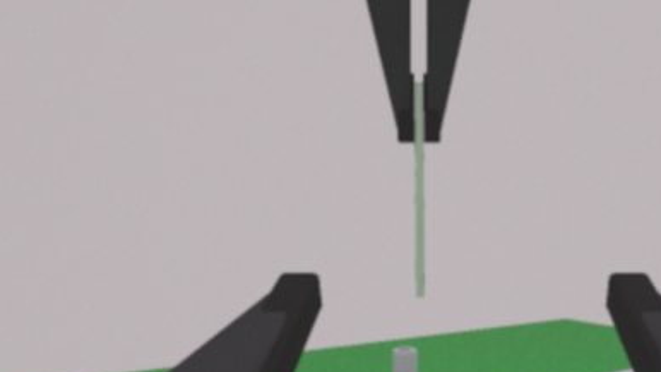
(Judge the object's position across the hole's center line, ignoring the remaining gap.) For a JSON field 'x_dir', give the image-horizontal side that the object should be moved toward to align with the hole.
left
